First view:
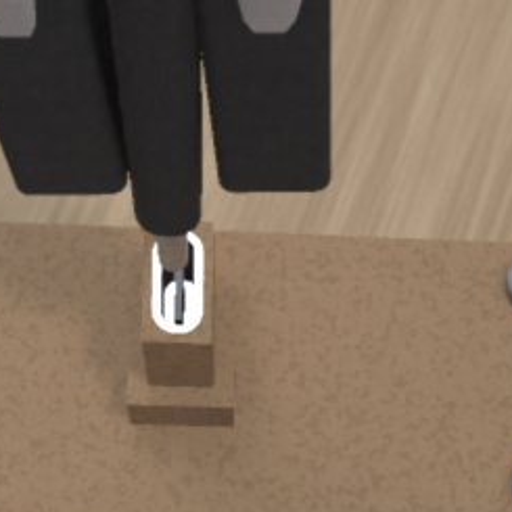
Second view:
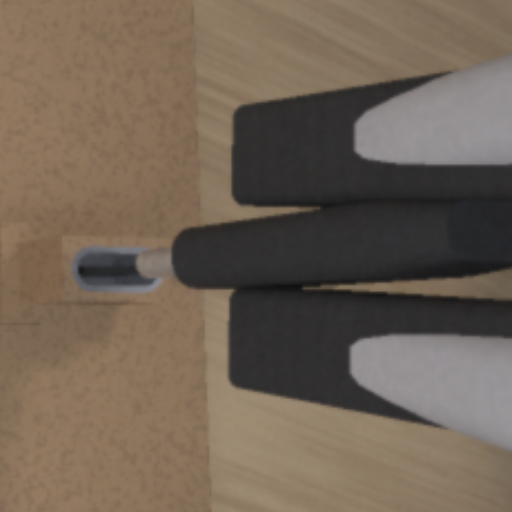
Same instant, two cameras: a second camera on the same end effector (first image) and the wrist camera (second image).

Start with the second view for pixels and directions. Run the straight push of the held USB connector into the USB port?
Yes. It's lined up and straight, so guide it straight in.
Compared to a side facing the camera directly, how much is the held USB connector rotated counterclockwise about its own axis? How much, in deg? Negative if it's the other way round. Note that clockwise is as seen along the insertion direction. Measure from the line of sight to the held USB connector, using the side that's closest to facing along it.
-5.6
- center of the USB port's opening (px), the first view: (177, 281)
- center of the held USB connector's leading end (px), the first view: (173, 228)
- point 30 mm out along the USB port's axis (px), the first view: (155, 9)
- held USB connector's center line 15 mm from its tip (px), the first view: (163, 94)
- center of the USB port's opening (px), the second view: (118, 269)
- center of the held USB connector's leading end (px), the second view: (174, 264)
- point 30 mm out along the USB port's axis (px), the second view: (367, 246)
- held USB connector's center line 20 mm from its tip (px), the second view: (348, 246)
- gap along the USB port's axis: 8.0 mm
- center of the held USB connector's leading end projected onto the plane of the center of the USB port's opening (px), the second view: (120, 269)
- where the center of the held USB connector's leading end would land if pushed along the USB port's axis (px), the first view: (177, 283)
